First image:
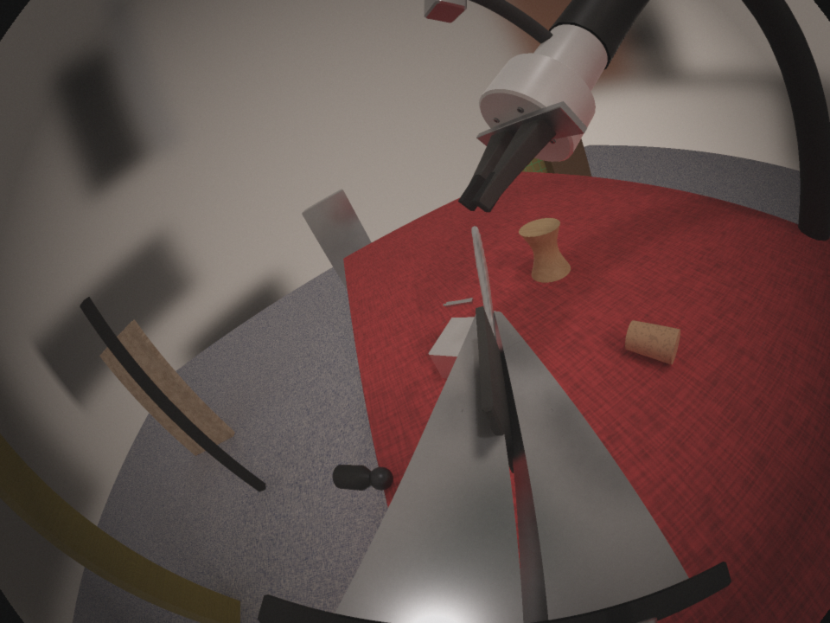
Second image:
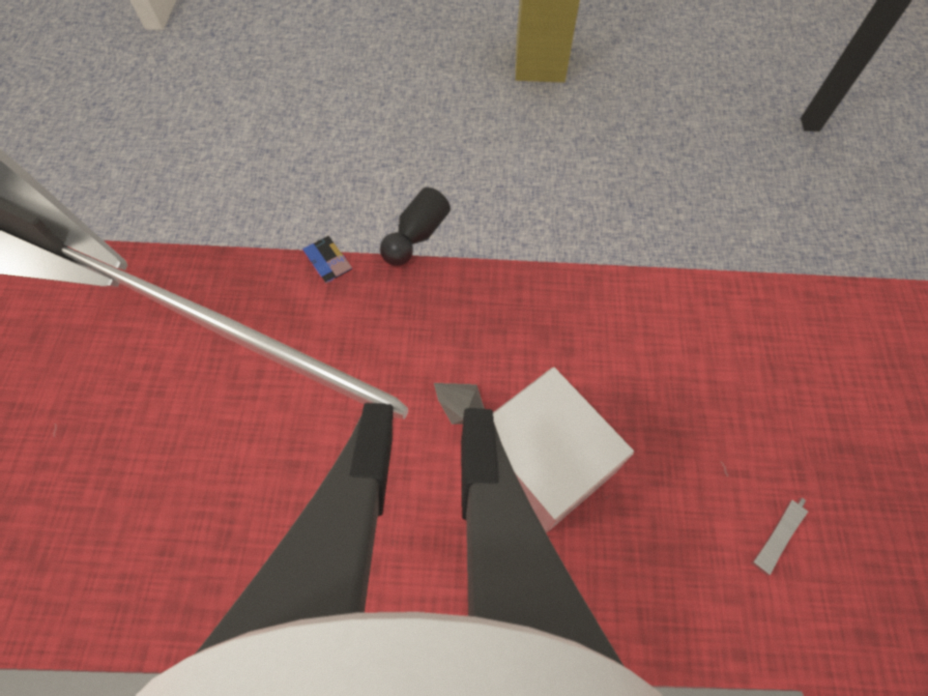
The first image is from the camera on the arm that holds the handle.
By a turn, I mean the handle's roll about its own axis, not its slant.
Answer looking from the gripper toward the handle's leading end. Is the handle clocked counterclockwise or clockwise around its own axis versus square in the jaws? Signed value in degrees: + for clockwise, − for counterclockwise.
-22.8
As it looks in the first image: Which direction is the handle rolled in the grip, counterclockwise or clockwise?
Counterclockwise
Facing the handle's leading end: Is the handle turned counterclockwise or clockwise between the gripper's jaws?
Clockwise
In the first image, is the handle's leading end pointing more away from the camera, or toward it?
Away
